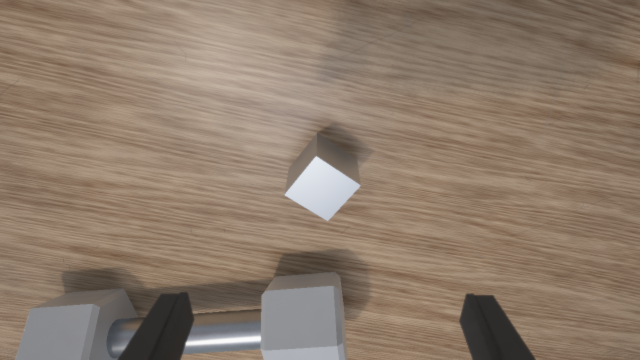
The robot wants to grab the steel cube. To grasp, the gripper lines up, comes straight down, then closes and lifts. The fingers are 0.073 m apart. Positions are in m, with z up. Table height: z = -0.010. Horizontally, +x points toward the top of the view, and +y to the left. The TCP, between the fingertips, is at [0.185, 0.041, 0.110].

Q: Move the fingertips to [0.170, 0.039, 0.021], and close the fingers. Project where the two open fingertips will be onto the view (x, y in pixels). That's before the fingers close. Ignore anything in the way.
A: [254, 180] and [406, 180]

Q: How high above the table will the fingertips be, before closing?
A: 0.031 m

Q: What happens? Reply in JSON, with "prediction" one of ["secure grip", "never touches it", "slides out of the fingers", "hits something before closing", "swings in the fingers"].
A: {"prediction": "never touches it"}
